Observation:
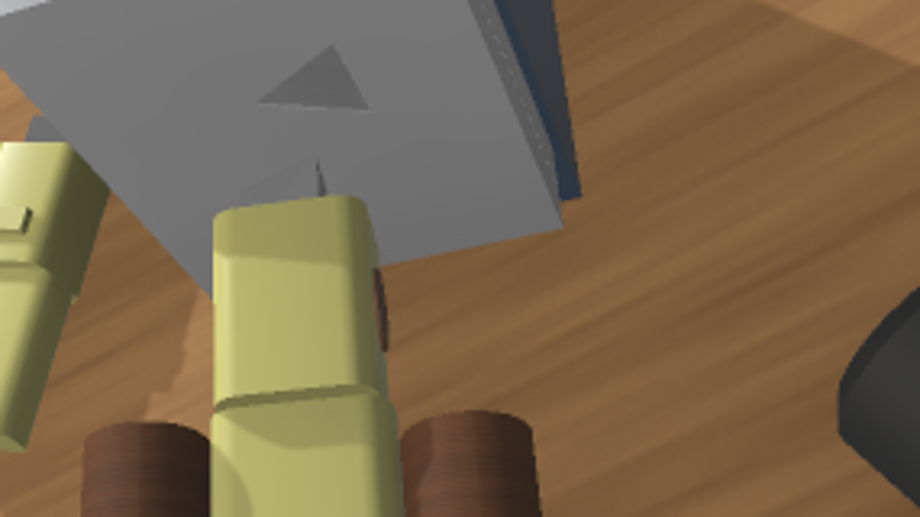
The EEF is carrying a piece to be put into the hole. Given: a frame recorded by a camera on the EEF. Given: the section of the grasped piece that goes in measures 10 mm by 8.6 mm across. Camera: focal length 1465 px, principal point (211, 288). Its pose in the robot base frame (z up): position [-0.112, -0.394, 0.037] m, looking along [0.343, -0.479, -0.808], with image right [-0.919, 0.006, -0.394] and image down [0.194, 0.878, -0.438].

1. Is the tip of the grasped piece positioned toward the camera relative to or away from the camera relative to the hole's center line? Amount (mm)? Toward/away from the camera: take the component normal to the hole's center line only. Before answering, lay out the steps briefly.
Tip at (295, 185), hole at (320, 88)
Gap along the axis ≈ 10.4 mm
Pushed straight in, it lands at (291, 96)
Its miss has a component of 6.8 px away from the camera
Scale that way ≈ 6.06 px/mm
Offset = 6.8 / 6.06 = 1.1 mm
Answer: Away, 1.1 mm
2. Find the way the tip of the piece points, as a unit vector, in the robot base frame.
[0.00, -1.00, 0.00]
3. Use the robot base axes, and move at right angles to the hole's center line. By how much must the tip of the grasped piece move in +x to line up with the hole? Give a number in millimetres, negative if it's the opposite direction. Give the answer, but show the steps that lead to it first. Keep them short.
Move right ≈ 2.8 mm, along [-0.95, 0.00, -0.32]
Move away from the camera ≈ -1.1 mm, along [0.32, 0.00, -0.95]
x: 2.8 × -0.95 + -1.1 × 0.32 = -3.0 mm
Answer: -3.0
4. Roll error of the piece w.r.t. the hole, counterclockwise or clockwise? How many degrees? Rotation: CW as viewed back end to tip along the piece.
Clockwise, 10°
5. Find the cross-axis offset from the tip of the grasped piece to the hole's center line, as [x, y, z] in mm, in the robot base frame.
[-3.0, 0.0, 0.2]
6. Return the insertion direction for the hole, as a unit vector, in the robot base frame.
[0.00, -1.00, 0.00]
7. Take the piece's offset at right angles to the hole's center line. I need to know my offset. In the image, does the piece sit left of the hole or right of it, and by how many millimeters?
Left of it, 2.8 mm
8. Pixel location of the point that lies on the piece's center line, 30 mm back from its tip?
(307, 482)
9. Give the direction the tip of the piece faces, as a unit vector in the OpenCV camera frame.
[-0.01, -0.88, 0.48]
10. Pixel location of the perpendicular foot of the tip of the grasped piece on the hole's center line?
(324, 177)
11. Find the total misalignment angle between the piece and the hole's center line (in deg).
0°
